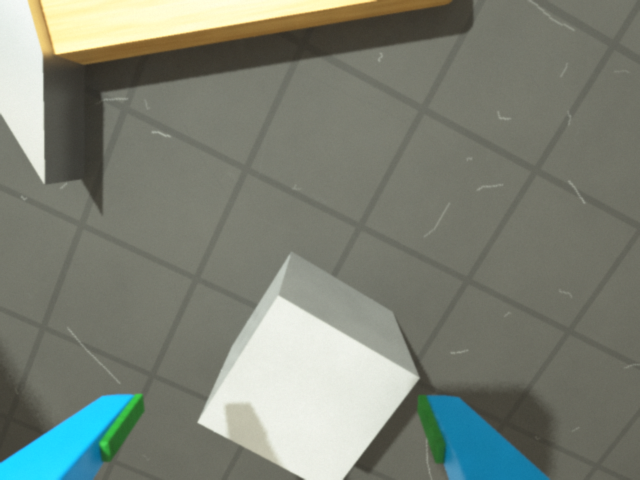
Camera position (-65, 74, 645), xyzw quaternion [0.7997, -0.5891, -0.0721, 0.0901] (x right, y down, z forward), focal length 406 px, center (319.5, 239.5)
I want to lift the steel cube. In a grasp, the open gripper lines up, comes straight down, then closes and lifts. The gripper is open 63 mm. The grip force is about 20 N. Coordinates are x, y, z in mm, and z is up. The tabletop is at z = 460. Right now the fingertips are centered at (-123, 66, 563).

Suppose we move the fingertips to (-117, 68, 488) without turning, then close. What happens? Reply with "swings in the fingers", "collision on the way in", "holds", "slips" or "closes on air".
slips
